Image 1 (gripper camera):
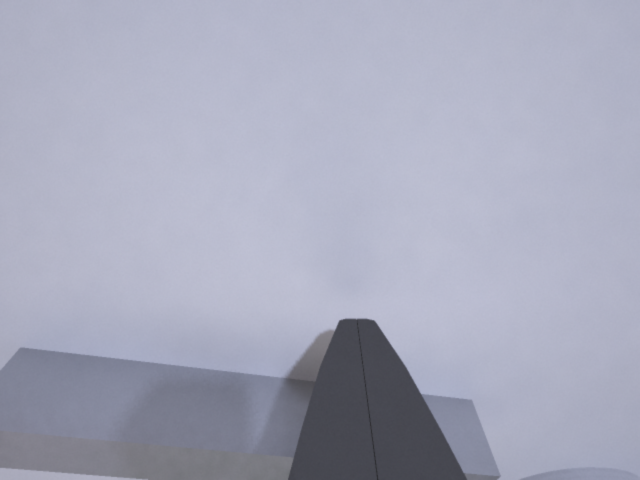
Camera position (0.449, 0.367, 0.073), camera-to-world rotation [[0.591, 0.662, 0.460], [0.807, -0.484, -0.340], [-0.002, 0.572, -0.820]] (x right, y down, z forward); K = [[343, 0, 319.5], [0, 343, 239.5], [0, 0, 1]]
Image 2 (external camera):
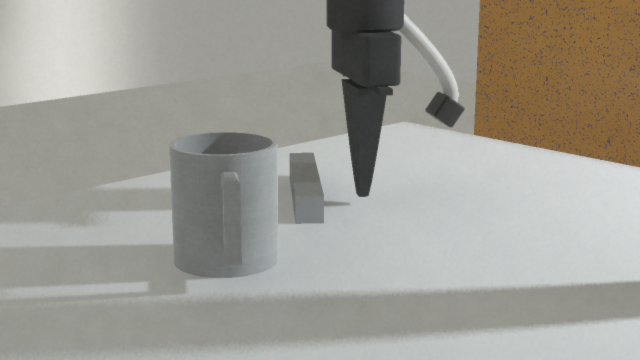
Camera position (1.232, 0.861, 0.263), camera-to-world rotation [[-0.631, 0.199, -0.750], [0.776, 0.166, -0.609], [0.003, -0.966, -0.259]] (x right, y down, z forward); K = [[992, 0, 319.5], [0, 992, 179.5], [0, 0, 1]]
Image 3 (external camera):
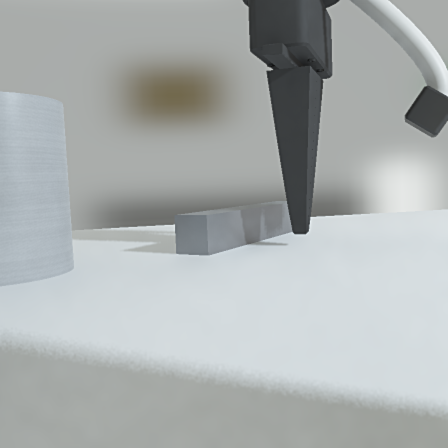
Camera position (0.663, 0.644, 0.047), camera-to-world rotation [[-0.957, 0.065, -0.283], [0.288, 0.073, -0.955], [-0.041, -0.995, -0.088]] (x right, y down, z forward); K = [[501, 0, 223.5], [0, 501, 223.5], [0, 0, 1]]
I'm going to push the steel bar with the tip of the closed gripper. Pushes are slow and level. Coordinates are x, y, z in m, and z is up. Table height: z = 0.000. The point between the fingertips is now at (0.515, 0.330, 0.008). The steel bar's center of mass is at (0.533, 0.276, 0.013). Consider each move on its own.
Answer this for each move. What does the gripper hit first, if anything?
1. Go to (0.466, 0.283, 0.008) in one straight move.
Nothing
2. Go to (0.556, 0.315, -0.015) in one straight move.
The table
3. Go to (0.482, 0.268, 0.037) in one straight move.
Nothing
